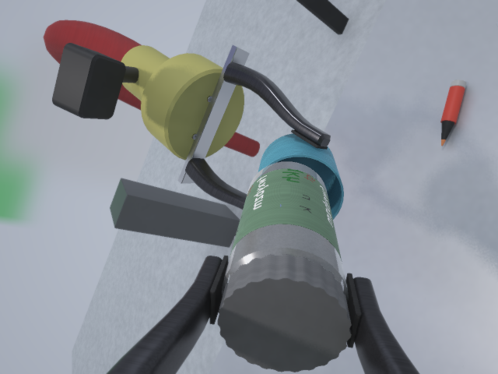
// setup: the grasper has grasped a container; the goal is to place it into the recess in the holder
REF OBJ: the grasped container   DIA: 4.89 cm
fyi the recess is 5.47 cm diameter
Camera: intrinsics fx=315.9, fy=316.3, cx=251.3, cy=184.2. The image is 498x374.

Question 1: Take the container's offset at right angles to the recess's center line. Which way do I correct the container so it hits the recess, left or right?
right
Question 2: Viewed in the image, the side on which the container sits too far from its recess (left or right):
Left
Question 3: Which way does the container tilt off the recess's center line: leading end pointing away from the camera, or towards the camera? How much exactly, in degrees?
0 degrees
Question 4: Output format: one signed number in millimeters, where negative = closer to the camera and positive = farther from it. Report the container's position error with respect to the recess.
-2.9
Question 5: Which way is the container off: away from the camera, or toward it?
toward
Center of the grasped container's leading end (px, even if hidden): (286, 196)
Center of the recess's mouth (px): (297, 196)
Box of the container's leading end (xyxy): [251, 163, 323, 226]
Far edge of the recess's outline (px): (297, 232)
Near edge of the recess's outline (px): (298, 156)
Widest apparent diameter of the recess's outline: 86 px
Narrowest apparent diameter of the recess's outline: 75 px
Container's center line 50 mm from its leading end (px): (285, 245)
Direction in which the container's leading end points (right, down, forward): [0.11, -0.44, 0.89]
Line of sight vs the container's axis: 28 degrees
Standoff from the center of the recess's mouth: 5.5 mm
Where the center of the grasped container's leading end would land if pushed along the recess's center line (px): (287, 192)
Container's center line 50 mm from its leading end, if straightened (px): (285, 245)
